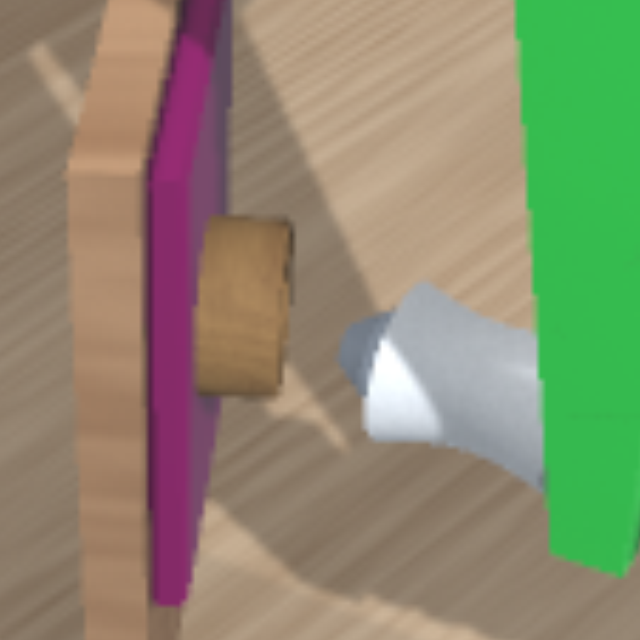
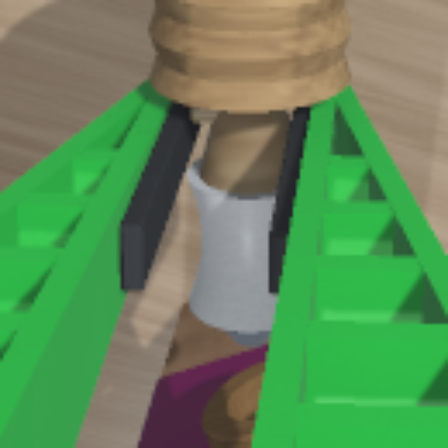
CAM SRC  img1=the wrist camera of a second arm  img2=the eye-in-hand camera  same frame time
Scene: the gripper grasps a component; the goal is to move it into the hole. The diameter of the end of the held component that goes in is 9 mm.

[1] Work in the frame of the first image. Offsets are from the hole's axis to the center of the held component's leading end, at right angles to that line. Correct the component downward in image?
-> No

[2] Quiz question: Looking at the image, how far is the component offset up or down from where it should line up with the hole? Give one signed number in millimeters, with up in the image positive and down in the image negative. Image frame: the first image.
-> -2.9 mm

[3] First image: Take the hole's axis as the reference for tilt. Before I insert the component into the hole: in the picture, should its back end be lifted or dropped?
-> Lifted

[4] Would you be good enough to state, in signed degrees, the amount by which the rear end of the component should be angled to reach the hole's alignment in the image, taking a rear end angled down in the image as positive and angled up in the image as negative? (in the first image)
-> -13°

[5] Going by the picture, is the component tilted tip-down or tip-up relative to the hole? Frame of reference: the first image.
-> tip-up

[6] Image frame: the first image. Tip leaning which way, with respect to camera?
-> Away from the camera.

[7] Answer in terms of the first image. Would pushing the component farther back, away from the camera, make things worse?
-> Yes

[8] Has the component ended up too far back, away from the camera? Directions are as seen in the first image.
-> Yes
